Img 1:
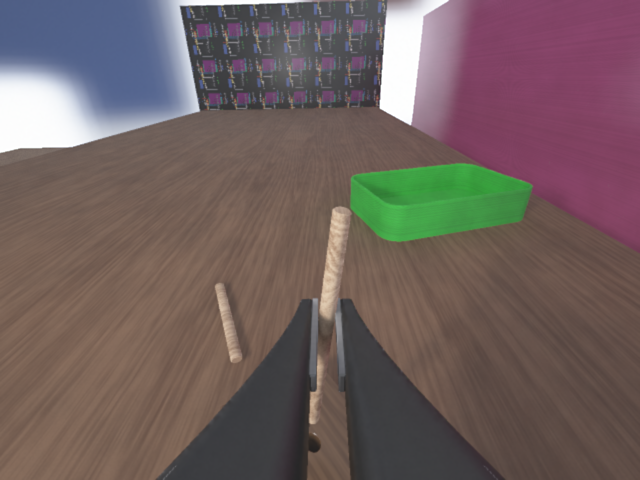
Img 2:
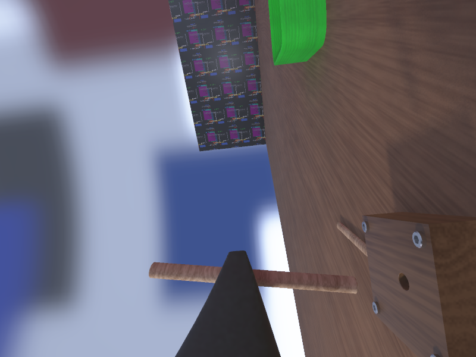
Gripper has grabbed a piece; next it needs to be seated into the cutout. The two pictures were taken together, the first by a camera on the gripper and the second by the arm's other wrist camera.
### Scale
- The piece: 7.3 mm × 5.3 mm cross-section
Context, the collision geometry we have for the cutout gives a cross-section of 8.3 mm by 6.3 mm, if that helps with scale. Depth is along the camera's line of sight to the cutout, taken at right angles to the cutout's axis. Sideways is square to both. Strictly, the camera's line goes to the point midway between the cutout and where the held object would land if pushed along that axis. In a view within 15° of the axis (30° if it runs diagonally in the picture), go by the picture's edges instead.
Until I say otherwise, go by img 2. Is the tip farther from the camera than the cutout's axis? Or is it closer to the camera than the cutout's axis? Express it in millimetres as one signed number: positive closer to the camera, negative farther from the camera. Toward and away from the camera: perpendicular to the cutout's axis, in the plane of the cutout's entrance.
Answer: 0.9
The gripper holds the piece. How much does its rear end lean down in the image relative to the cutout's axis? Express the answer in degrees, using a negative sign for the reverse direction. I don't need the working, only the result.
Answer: -8
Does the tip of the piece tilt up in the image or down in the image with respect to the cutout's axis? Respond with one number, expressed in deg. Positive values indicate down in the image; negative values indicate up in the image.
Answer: 8
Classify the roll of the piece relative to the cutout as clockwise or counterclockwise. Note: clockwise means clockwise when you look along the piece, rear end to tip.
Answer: Clockwise
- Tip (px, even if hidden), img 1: [312, 416]
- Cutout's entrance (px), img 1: [312, 442]
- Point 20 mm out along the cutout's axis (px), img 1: [310, 413]
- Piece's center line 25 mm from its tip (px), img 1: [319, 368]
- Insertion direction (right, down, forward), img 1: [0.02, 0.88, 0.47]
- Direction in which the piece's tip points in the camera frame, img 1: [-0.11, 0.91, 0.40]
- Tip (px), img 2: [355, 284]
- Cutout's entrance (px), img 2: [403, 281]
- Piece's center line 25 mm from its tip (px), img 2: [292, 280]
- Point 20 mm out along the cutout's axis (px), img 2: [352, 285]
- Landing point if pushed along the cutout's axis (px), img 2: [404, 281]
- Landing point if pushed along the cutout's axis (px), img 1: [314, 443]
